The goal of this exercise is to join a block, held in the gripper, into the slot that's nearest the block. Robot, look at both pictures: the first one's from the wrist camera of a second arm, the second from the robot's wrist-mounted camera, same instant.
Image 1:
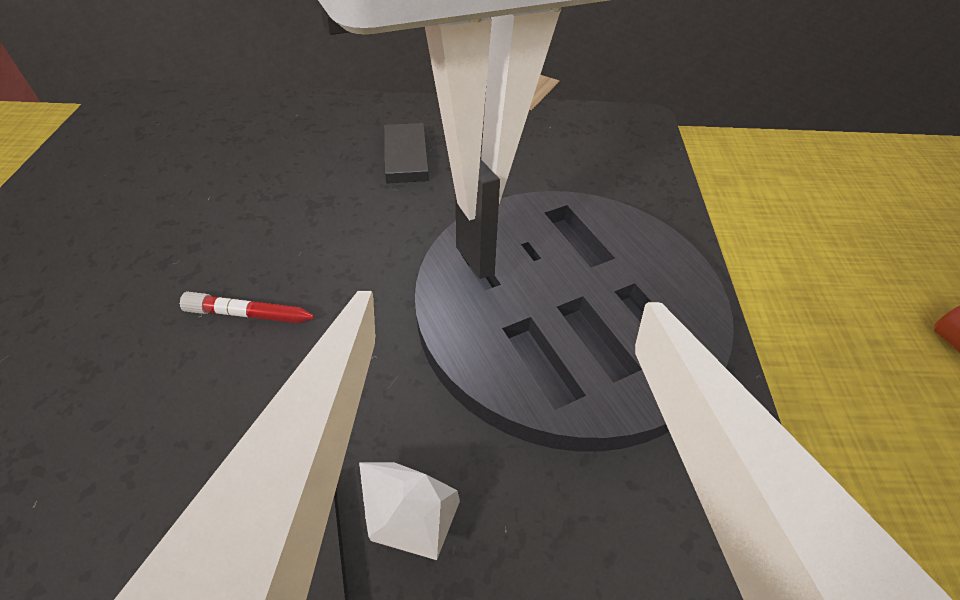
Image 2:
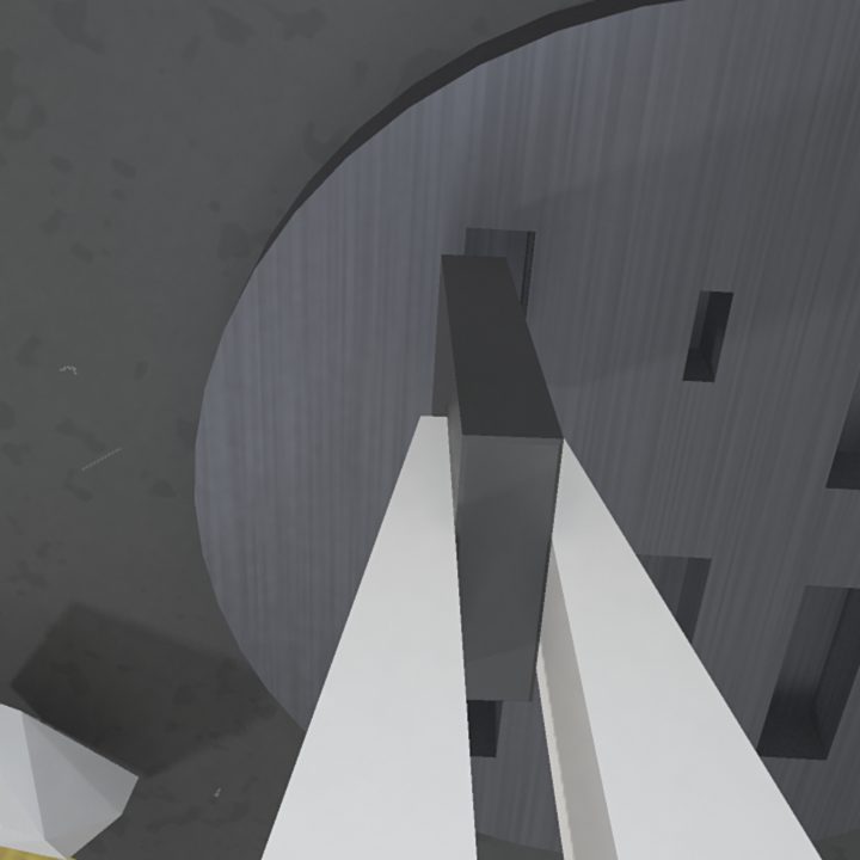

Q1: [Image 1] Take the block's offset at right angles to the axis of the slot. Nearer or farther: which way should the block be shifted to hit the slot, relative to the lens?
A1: Farther

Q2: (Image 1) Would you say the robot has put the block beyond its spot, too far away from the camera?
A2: No

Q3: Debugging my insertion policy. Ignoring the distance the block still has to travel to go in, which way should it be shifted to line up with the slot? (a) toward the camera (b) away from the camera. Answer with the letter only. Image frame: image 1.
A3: b

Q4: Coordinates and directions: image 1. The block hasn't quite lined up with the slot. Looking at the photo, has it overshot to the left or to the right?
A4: It has overshot to the left.

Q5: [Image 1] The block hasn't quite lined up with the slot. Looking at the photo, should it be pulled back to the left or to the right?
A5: It should be pulled back to the right.

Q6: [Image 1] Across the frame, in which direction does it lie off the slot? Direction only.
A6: left

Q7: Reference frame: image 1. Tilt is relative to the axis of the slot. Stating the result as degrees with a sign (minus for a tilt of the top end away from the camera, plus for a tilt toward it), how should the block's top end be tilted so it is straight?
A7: +6°
